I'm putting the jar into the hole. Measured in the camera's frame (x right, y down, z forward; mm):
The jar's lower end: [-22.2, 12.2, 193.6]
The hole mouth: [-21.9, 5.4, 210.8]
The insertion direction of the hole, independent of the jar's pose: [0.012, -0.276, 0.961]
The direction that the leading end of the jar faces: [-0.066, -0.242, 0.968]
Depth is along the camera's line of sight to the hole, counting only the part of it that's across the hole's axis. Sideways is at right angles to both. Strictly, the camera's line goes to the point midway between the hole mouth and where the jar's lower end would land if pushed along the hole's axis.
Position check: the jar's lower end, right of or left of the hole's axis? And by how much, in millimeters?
right, 0.6 mm
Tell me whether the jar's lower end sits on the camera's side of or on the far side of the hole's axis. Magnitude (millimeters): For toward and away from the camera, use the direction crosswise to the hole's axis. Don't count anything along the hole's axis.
far side, 1.7 mm
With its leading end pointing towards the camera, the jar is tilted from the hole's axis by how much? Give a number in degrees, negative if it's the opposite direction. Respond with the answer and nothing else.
-3
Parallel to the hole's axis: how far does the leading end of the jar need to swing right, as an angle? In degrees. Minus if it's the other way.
4
